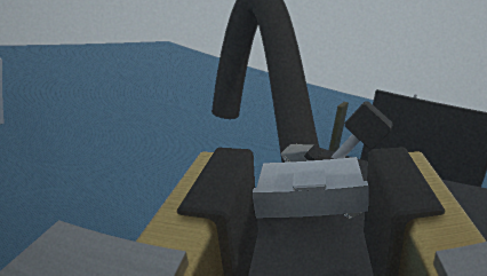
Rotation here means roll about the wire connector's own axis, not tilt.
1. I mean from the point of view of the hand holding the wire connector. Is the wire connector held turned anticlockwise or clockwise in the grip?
anticlockwise
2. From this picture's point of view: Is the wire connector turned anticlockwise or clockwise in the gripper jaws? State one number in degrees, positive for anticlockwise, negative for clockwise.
4.3
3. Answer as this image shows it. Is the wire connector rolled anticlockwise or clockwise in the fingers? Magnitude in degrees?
anticlockwise, 4.3°
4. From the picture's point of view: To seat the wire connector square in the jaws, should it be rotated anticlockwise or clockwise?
clockwise
